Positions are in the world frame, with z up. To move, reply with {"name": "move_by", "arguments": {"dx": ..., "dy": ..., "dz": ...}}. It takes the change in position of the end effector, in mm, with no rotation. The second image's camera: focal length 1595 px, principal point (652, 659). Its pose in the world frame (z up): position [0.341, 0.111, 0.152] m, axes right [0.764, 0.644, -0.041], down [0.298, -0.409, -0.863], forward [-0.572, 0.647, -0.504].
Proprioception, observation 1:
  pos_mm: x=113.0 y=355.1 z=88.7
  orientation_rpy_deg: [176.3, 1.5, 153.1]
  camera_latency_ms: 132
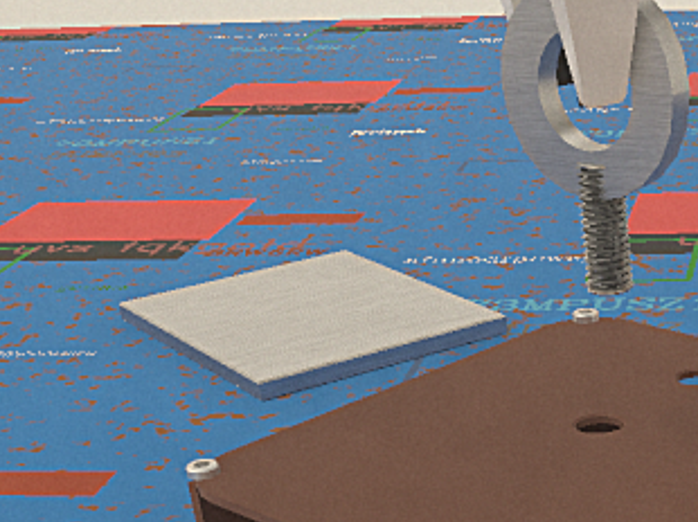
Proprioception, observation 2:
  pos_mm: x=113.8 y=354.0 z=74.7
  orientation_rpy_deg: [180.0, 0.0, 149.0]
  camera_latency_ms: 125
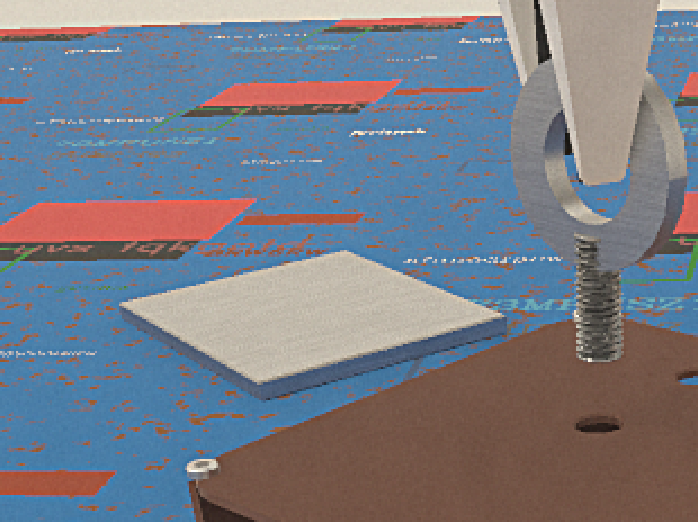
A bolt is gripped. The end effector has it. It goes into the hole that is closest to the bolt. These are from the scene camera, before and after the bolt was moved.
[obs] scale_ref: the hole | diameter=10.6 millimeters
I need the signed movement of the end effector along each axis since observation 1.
x=0.8 y=-1.1 z=-14.0
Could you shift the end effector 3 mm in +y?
{"name": "move_by", "arguments": {"dx": 0.0, "dy": 3.0, "dz": 0.0}}
